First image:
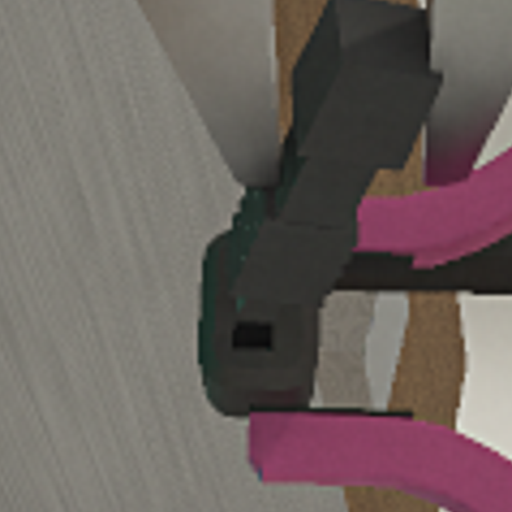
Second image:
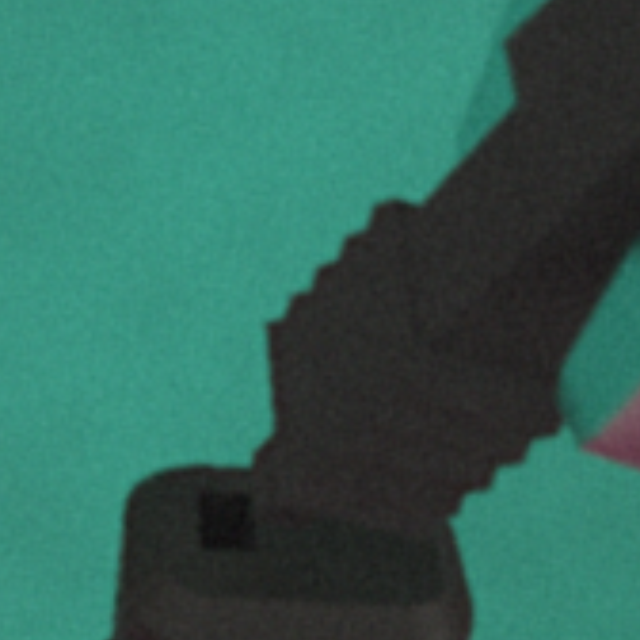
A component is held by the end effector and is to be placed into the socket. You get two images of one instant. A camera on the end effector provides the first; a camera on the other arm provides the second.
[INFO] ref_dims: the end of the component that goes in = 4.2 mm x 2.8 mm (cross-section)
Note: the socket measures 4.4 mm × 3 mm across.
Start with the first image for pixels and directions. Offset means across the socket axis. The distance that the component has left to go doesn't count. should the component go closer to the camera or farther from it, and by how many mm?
closer to the camera, 2 mm
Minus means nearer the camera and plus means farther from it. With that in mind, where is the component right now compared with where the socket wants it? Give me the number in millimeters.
+2 mm
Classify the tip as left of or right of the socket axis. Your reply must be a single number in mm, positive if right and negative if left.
0
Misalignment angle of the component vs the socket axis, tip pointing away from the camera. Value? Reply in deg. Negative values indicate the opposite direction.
-20
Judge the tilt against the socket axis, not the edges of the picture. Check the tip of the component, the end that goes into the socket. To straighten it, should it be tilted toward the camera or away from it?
Away from it
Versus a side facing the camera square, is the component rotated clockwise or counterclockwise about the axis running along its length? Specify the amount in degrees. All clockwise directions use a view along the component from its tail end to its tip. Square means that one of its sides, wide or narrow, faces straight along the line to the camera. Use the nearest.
Hard to tell from this view: somewhere between 3 degrees counterclockwise and 32 degrees counterclockwise. I'd look again from closer, or from another side.
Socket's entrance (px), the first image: [252, 335]
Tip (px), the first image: [254, 309]
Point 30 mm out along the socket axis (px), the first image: [248, 253]
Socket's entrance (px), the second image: [226, 519]
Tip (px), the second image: [274, 493]
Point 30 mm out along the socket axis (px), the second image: [289, 57]
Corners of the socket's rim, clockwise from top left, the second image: [197, 490], [250, 492], [257, 549], [202, 547]
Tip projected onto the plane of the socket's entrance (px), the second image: [270, 524]
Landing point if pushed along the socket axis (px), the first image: [255, 315]
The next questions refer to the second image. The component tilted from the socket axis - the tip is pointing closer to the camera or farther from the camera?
Farther
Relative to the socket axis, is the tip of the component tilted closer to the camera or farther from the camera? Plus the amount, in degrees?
Farther, 13 degrees
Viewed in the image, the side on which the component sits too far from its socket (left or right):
Right
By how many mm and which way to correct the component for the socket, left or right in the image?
2 mm left
